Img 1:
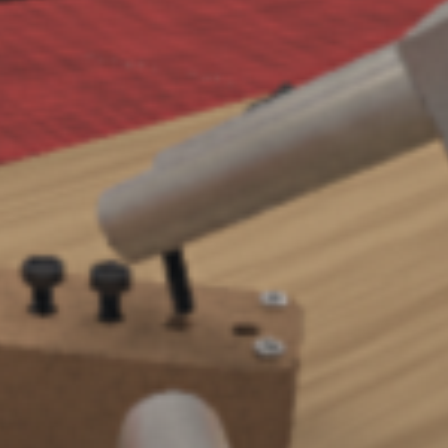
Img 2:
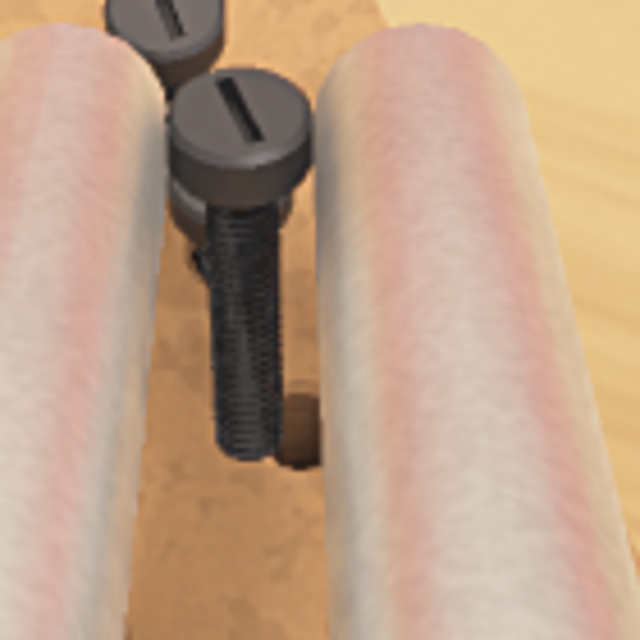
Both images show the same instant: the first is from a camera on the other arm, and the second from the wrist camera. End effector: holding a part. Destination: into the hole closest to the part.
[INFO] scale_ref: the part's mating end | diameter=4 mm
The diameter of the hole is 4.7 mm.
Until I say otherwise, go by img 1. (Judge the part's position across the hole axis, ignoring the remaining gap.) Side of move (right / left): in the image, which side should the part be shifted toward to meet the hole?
Left

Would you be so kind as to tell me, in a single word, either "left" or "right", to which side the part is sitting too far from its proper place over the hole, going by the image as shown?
right

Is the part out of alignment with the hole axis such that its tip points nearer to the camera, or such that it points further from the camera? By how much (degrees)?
6° nearer

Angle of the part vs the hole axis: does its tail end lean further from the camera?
Yes

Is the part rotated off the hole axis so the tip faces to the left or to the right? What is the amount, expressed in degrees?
15° right

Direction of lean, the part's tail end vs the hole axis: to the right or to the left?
Left

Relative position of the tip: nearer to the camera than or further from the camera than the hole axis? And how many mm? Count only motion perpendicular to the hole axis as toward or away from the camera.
4 mm nearer

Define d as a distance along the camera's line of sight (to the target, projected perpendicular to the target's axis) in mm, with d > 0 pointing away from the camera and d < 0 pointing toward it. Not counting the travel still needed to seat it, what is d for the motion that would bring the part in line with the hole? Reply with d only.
4
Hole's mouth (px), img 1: (177,322)
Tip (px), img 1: (185,311)
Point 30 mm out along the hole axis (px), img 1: (185,164)
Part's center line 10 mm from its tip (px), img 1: (172,258)
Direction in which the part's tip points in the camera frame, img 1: [0.24, 0.94, 0.23]
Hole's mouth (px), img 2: (300,426)
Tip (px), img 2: (249,435)
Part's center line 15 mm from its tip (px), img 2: (242,233)
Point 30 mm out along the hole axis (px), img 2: (304,139)
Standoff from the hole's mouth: 4 mm
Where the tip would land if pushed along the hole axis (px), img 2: (249,471)
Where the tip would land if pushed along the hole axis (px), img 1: (183,333)

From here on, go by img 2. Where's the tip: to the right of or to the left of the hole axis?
Left

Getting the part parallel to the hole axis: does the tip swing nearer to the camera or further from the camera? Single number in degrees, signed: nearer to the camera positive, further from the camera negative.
-16

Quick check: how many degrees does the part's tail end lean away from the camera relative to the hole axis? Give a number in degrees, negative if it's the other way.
+16
